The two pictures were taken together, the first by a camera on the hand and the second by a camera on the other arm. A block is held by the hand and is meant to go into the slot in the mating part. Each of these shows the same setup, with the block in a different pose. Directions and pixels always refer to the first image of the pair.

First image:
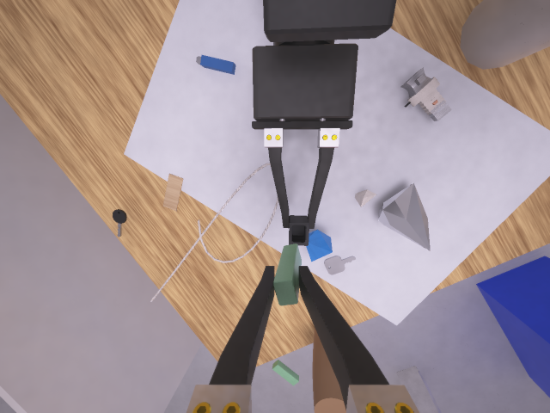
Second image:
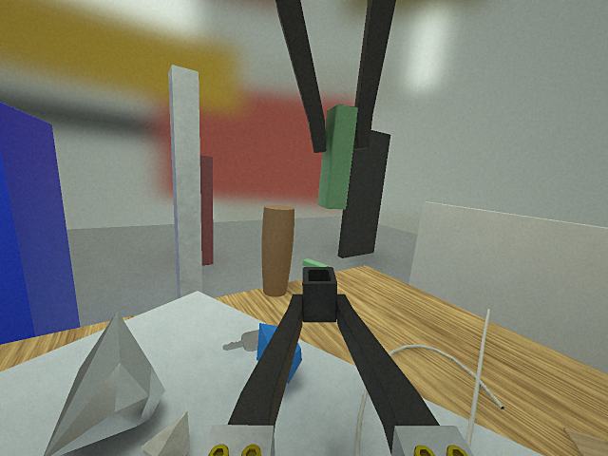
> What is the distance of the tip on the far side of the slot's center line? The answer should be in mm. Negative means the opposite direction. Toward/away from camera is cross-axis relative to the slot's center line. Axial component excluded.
0.6
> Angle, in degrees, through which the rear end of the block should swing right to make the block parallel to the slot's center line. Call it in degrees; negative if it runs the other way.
5
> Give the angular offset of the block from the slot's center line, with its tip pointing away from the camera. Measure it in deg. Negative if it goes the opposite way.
0
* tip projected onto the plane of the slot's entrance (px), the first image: [292, 235]

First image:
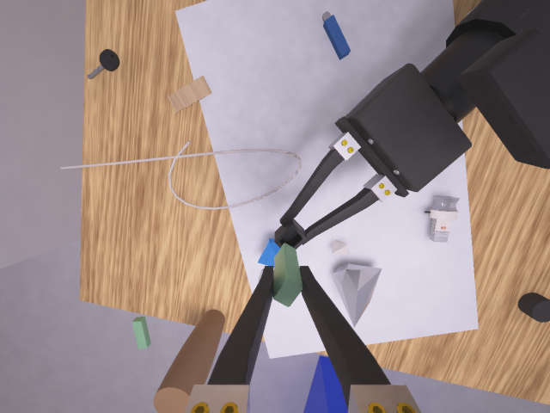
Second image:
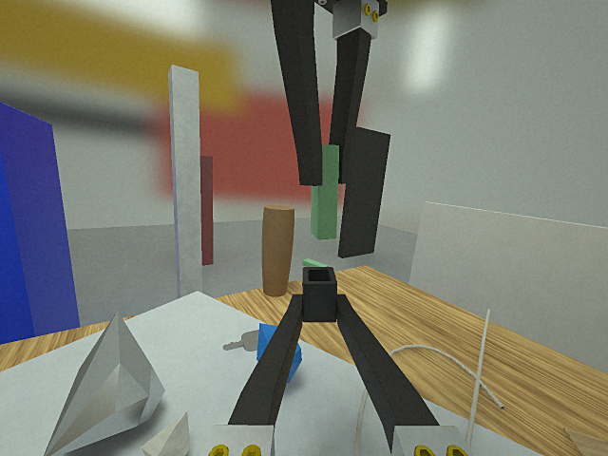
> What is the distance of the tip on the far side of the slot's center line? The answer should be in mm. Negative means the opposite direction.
1.4
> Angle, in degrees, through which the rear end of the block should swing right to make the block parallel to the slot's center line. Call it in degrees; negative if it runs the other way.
0
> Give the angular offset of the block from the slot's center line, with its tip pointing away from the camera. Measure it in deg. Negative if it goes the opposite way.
0
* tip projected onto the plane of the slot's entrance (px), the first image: [284, 242]

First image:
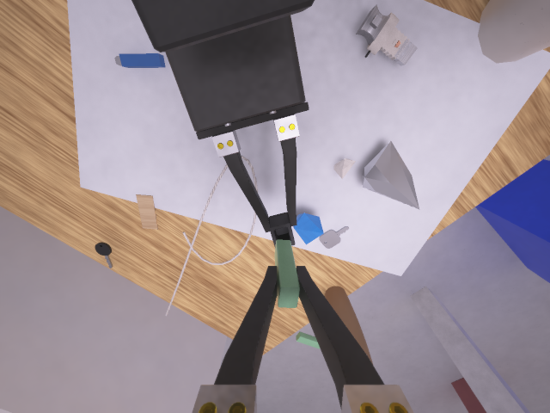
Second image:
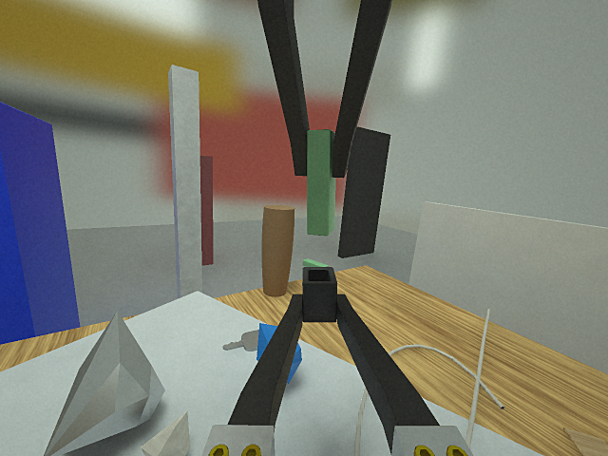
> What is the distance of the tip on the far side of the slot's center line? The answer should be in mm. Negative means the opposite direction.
-6.3
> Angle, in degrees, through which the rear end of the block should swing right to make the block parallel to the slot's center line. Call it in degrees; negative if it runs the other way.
0
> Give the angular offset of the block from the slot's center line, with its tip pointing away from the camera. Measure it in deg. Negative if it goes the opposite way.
0
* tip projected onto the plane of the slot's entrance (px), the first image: [280, 231]

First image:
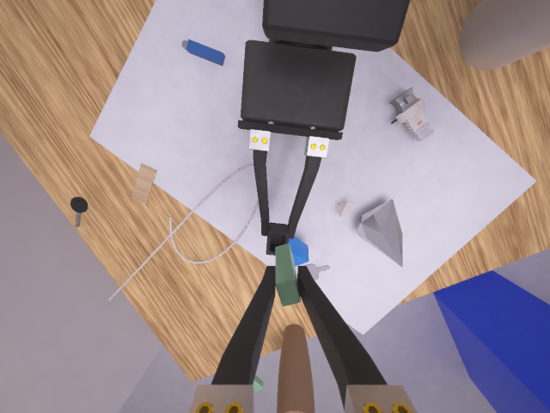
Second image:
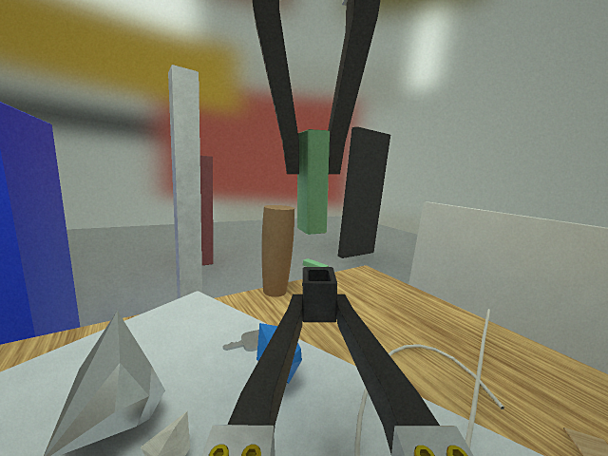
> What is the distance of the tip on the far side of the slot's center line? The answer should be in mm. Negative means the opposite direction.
-3.4
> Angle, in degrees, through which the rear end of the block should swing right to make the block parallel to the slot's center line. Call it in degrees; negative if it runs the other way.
1
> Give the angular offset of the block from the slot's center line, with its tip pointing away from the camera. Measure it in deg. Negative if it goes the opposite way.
1
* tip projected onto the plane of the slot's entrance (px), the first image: [283, 240]

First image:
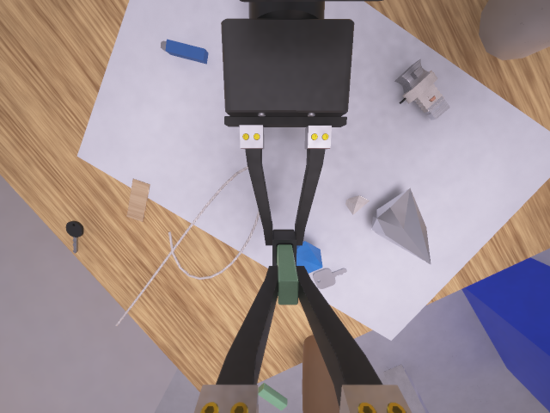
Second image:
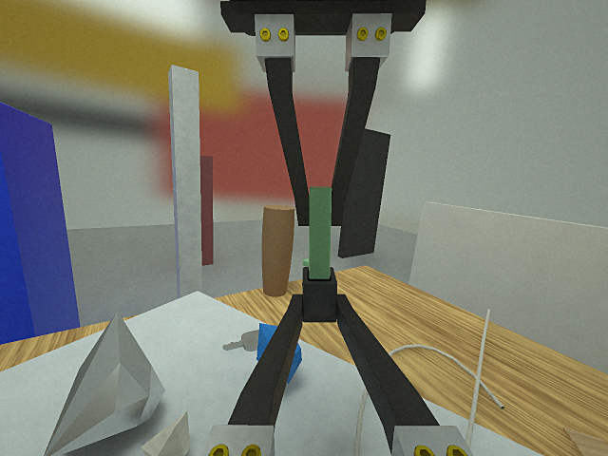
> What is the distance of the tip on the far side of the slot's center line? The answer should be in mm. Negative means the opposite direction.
0.0
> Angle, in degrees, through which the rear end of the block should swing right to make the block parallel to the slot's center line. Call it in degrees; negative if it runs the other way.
0
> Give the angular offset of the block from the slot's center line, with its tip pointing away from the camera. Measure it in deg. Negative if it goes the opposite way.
0
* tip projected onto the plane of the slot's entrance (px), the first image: [284, 253]

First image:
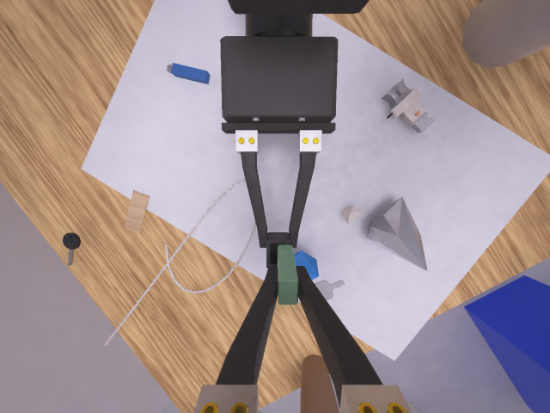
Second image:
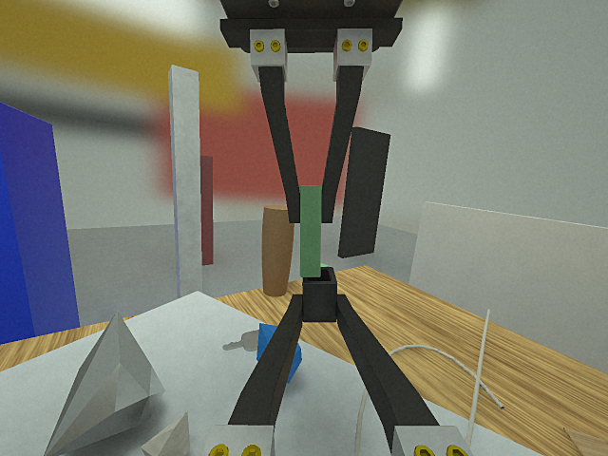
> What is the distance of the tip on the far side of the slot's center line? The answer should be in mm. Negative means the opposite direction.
0.0
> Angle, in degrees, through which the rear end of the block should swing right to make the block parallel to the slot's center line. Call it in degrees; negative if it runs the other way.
1
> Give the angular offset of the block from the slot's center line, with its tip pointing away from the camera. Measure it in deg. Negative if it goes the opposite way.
-6
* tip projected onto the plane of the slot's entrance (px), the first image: [284, 253]
